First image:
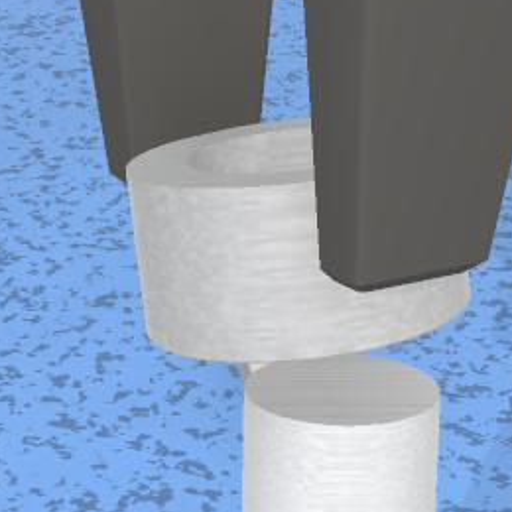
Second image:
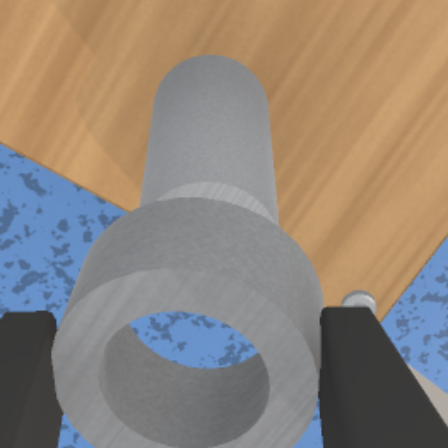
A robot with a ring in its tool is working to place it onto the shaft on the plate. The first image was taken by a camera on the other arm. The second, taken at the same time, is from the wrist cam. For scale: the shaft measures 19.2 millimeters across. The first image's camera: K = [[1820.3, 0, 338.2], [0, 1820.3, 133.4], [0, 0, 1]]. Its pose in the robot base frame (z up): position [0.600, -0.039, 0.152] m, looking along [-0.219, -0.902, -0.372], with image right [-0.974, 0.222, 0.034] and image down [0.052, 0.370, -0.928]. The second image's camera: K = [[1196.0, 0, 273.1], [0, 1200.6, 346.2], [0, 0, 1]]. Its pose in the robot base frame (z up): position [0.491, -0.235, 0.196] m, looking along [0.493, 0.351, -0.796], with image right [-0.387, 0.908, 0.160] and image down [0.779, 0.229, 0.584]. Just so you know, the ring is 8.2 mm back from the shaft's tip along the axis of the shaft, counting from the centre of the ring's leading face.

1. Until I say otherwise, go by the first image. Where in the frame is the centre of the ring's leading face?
x=308, y=311

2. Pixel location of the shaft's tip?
x=342, y=387

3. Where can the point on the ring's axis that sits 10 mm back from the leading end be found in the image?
x=297, y=210

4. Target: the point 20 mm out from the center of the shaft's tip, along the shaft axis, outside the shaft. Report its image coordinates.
x=347, y=190

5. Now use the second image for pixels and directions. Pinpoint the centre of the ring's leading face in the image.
x=201, y=305

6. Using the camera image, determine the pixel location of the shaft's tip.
x=207, y=249

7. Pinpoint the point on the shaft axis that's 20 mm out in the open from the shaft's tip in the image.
x=206, y=328

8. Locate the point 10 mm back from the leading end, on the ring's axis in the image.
x=190, y=352

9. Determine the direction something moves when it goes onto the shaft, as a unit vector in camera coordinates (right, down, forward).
[-0.04, -0.52, 0.85]

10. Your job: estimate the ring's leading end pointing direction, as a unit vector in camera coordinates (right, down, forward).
[0.08, -0.59, 0.80]

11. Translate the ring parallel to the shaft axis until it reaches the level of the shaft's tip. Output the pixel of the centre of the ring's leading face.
x=201, y=274

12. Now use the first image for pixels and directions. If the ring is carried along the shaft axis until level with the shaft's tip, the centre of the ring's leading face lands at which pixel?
x=307, y=392

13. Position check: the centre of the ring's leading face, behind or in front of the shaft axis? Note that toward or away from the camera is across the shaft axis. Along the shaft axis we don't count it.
in front

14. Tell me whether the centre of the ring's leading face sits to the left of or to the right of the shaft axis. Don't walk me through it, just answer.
left

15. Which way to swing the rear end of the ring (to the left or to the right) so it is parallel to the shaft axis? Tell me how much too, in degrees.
8 degrees right

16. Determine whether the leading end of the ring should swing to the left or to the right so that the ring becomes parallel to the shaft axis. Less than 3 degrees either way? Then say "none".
left

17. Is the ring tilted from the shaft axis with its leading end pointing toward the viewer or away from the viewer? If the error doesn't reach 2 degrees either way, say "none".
toward

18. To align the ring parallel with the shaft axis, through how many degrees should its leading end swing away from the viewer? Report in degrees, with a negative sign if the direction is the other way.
3

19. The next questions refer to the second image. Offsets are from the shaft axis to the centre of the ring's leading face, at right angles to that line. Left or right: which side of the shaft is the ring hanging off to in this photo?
left

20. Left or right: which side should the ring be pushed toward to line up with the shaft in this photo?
right

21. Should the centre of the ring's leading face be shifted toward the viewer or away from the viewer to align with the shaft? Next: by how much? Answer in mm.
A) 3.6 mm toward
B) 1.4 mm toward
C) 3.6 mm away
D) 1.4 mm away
A

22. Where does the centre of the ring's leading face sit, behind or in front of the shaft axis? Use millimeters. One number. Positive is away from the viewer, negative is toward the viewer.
3.6

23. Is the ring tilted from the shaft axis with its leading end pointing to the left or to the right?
right
